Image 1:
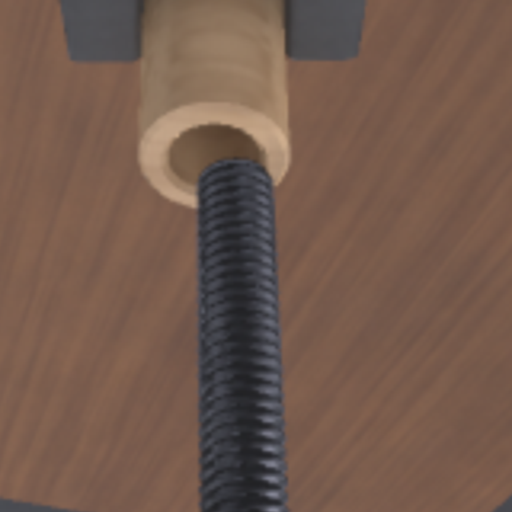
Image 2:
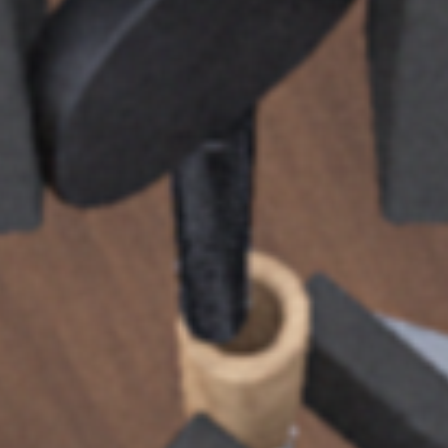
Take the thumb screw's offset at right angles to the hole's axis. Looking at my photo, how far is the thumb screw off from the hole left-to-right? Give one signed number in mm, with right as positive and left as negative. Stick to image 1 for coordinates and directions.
+1.5 mm
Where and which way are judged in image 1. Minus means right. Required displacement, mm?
1.5 mm
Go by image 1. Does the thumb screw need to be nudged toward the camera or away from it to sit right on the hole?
Toward it
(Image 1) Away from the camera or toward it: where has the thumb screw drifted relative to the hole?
Away from it
